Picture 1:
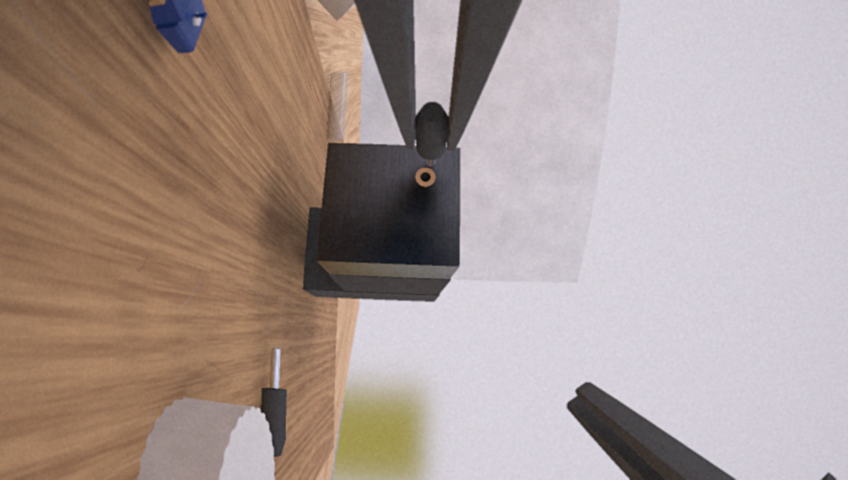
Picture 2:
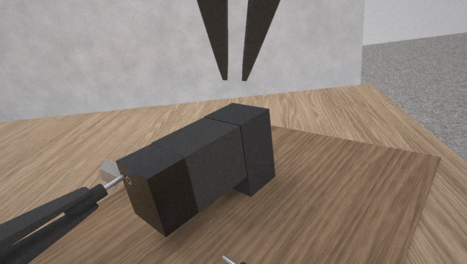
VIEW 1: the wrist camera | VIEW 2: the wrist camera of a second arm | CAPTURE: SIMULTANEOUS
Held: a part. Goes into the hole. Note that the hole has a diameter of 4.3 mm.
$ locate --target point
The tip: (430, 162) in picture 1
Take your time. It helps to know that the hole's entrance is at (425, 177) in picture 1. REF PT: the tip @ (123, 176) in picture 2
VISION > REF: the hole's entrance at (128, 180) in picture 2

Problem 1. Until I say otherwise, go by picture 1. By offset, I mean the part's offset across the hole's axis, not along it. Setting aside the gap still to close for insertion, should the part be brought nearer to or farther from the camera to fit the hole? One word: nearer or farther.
nearer
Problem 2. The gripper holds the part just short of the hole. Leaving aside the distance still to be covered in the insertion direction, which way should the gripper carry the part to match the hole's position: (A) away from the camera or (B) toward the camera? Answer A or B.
B
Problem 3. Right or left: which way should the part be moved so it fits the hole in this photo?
left
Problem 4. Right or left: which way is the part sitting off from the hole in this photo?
right
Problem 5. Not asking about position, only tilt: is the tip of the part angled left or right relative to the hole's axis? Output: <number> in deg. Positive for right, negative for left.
3
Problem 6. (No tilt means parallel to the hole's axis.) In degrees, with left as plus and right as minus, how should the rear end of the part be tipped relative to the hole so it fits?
-3°
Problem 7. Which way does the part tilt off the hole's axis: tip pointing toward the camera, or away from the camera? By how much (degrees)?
Away, 4 deg
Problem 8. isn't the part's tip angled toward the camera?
no
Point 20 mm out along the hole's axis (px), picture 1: (428, 157)
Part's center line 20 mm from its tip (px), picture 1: (431, 144)
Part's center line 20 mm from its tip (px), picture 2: (101, 190)
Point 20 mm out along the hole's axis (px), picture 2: (104, 193)
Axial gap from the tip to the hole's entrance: 0.2 mm
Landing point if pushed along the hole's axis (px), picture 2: (124, 176)
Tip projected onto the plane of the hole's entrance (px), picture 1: (430, 162)
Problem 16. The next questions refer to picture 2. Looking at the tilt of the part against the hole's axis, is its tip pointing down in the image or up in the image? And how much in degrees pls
Up, 4 deg
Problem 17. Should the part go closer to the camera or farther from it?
Closer
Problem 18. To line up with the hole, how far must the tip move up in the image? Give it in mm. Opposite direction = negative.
-4.7
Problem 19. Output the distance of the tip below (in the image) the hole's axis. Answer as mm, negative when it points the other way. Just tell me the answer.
-4.7
